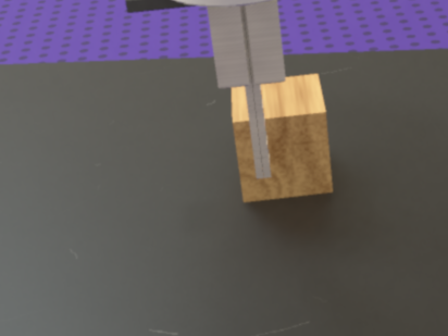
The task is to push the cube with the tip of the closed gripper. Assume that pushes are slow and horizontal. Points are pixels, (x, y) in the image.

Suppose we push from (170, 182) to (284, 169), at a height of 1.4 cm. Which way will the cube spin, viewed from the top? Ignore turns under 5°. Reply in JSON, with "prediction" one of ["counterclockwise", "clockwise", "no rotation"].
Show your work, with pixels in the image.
In the image, it goes mostly right.
The center of mass is at (281, 136). Projected to the push's height, it's at (282, 151).
The push's line passes below the center of mass.
Pushing right, below the center of mass, turns it counterclockwise.
Answer: {"prediction": "counterclockwise"}
